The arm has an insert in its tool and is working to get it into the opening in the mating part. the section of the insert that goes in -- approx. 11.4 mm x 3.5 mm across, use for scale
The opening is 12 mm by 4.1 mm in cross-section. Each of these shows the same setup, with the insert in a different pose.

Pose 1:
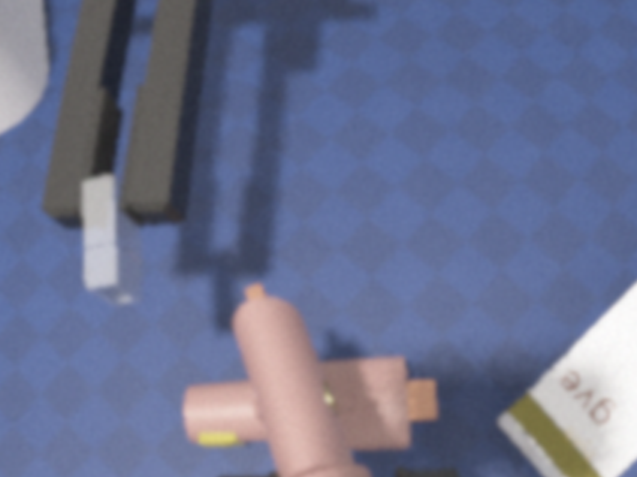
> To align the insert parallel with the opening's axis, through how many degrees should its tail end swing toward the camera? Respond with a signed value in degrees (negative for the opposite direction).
-16.4
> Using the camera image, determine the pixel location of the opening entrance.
(115, 295)
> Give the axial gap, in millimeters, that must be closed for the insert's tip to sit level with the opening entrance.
5.2 mm

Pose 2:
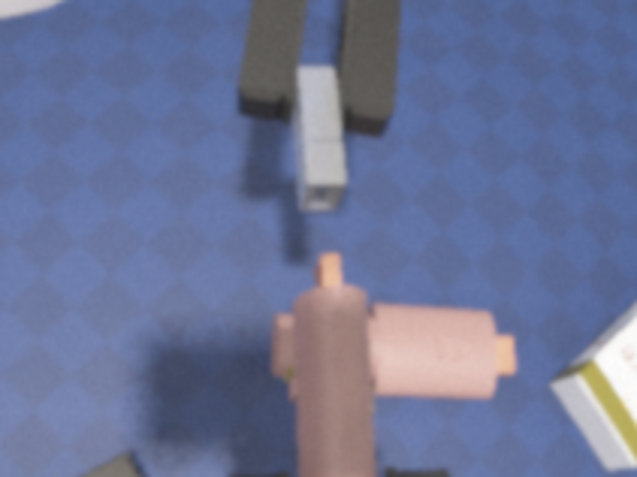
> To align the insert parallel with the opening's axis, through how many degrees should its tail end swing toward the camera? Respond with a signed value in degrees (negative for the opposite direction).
0.0
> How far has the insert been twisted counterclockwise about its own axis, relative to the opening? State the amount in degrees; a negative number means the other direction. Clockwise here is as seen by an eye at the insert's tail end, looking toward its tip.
0.0
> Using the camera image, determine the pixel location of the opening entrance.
(321, 198)
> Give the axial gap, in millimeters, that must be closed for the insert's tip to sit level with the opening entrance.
14.0 mm

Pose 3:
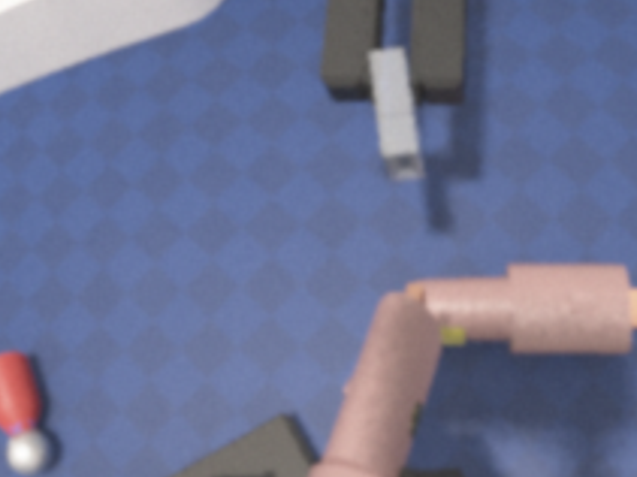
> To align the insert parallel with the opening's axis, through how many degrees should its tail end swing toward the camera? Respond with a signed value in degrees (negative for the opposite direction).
-21.6
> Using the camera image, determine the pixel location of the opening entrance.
(404, 167)
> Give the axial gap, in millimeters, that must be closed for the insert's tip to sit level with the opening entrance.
30.5 mm

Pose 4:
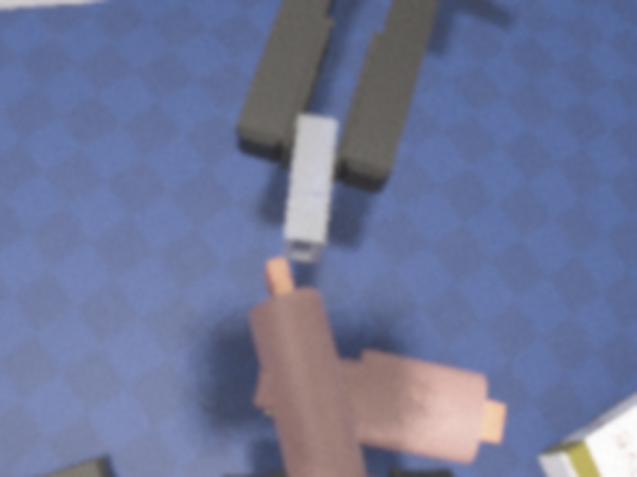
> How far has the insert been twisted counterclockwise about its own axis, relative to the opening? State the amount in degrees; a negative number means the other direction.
-2.5
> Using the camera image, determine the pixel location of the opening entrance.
(301, 250)
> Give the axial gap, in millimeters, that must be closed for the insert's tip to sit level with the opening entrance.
4.7 mm
